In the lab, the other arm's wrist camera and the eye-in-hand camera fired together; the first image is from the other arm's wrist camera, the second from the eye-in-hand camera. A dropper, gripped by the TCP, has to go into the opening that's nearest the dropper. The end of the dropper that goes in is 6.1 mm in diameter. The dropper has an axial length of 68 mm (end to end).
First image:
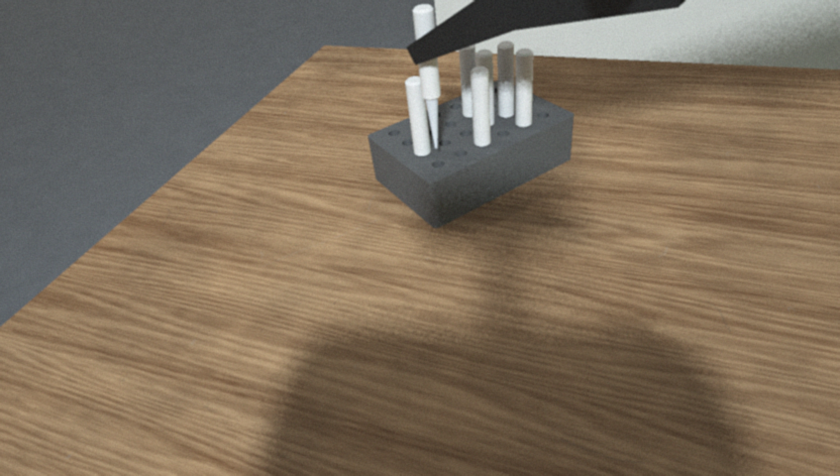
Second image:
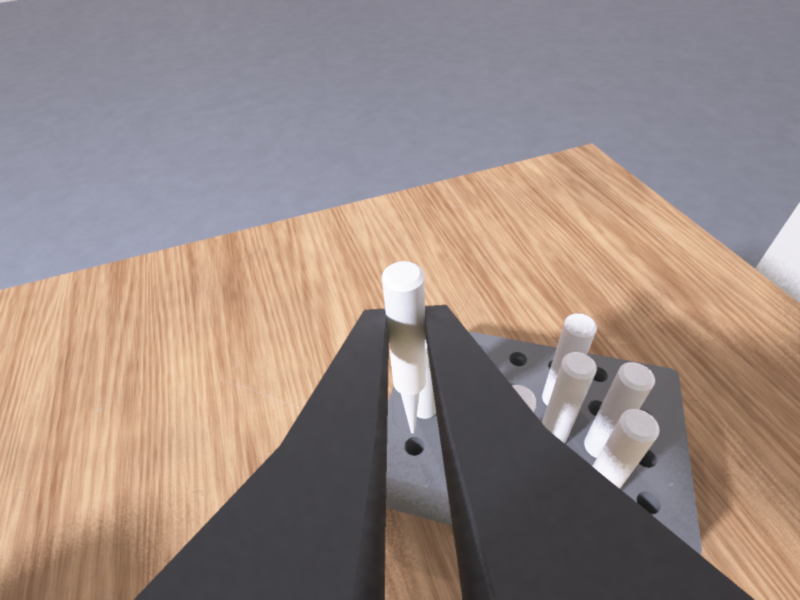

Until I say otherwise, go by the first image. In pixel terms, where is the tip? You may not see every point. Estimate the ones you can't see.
(436, 147)
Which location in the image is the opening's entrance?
(438, 164)
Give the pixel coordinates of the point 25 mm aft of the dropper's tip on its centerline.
(431, 101)
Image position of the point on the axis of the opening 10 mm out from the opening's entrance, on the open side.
(436, 147)
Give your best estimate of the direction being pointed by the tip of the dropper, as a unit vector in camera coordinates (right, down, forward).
[0.10, 0.76, 0.64]
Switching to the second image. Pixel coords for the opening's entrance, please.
(414, 446)
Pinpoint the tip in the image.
(413, 431)
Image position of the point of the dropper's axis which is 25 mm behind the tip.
(410, 387)
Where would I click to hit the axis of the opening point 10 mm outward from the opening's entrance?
(413, 431)
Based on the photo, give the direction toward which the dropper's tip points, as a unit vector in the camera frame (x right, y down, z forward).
[0.04, 0.68, 0.73]
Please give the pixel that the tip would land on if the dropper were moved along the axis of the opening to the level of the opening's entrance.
(414, 445)
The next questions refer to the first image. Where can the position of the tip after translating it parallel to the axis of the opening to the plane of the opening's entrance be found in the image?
(437, 164)
